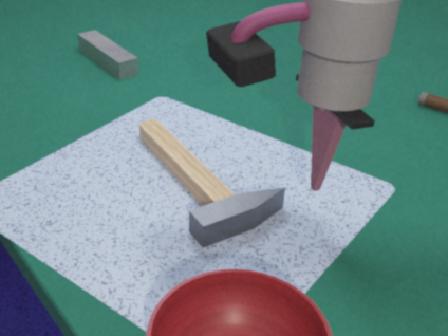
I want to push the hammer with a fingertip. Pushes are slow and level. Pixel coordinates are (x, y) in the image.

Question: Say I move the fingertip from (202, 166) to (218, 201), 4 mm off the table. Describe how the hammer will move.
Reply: It slides, and turns counterclockwise by about 15° (seen from above).
